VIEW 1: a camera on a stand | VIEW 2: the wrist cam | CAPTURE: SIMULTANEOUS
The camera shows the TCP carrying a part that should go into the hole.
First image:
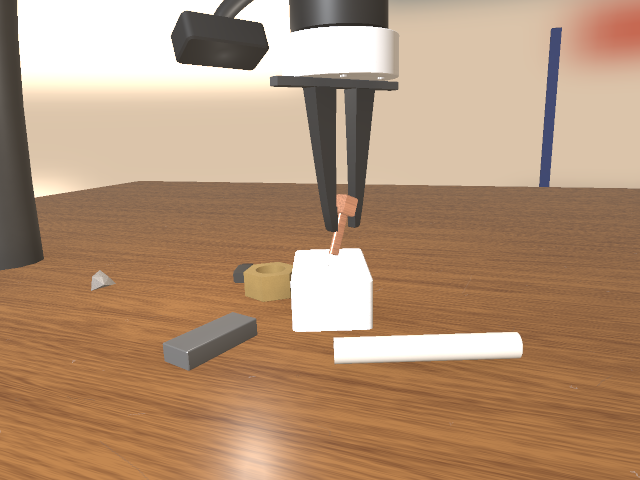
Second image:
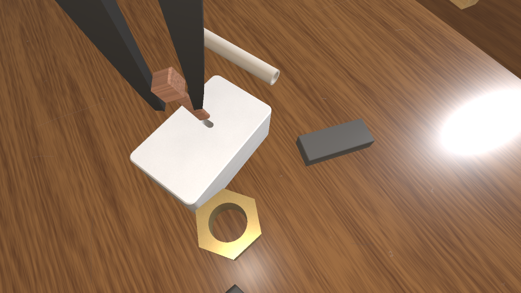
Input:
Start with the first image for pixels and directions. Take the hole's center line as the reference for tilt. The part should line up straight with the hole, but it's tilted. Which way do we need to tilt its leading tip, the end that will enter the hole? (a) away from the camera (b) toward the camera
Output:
a

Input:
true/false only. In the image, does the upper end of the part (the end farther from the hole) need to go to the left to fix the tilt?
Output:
true
